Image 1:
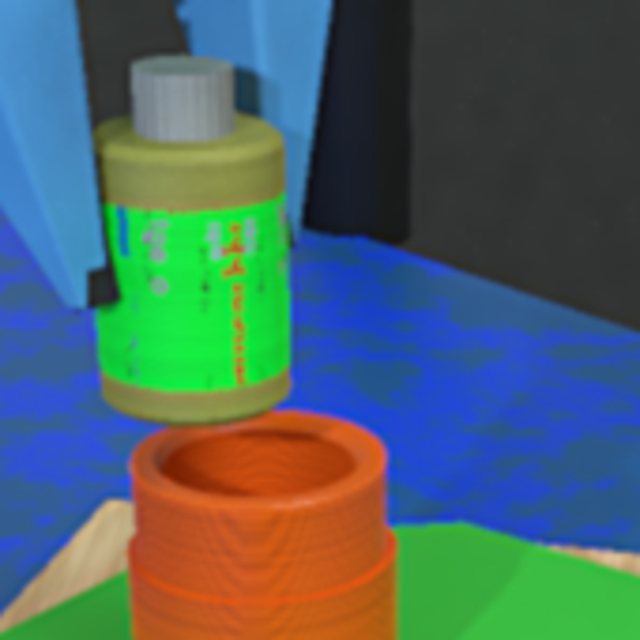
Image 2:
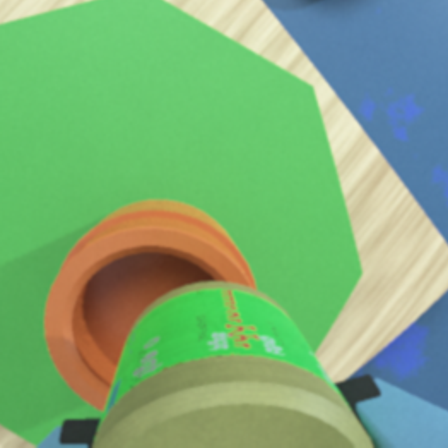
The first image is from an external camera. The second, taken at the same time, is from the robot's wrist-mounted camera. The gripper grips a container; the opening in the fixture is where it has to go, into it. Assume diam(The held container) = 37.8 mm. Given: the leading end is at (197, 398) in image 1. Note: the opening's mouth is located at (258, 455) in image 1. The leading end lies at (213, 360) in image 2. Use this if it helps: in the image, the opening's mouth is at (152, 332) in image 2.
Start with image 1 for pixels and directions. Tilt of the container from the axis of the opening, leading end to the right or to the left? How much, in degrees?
0°
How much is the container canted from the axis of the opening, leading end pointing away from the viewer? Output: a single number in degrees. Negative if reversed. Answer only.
-1
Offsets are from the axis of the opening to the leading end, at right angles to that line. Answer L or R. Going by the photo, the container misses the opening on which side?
L
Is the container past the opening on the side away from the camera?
No
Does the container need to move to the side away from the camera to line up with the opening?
Yes
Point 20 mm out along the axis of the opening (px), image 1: (255, 363)
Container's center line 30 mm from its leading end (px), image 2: (222, 427)
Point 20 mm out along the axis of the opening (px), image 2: (148, 362)
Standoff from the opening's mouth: 0.0153 m
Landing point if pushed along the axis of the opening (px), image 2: (208, 338)
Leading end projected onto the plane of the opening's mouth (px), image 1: (200, 468)
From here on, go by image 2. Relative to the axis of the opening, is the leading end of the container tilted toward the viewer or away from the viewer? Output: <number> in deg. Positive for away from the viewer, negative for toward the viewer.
-1
